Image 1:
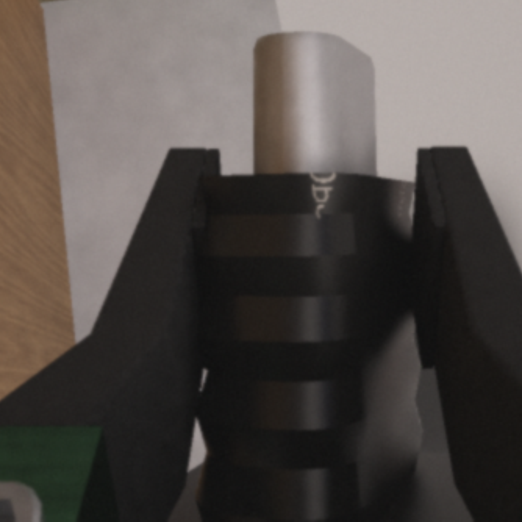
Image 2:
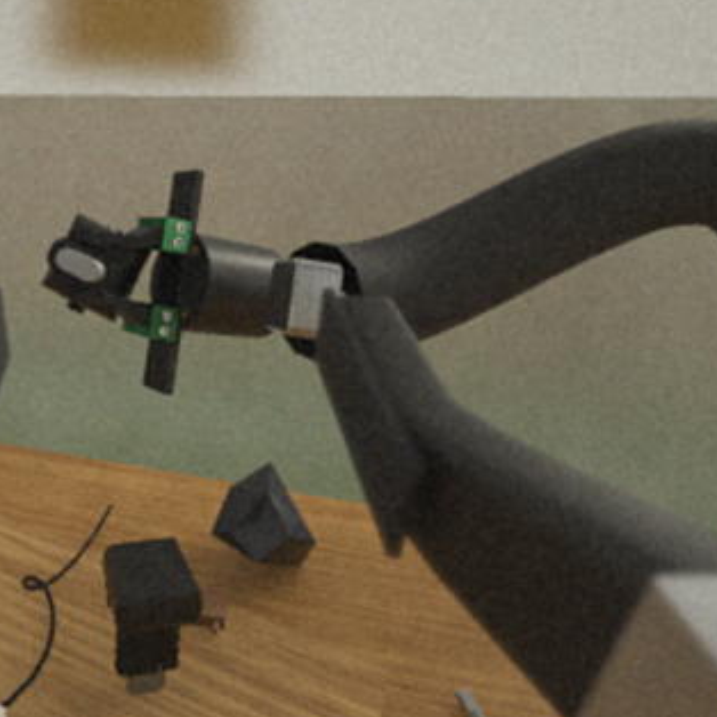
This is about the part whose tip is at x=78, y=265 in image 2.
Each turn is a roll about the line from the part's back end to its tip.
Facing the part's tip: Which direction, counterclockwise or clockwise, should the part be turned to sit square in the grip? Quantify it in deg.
18.8° counterclockwise
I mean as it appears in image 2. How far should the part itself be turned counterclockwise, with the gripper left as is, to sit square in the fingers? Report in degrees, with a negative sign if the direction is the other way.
+18.8
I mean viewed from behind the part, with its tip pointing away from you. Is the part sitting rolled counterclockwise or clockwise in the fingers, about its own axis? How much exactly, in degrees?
18.8° counterclockwise
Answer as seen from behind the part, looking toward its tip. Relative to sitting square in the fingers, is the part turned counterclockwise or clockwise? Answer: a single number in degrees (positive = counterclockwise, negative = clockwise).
+18.8
